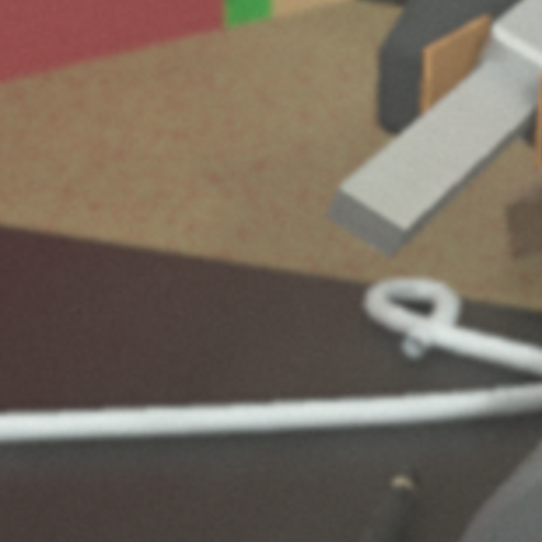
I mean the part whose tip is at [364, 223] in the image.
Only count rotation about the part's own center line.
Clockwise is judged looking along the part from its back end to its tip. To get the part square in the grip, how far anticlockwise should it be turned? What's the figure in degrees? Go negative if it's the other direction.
-23

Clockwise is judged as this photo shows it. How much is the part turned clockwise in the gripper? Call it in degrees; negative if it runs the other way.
23

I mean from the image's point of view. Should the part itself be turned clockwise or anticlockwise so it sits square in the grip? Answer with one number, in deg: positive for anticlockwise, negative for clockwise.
23
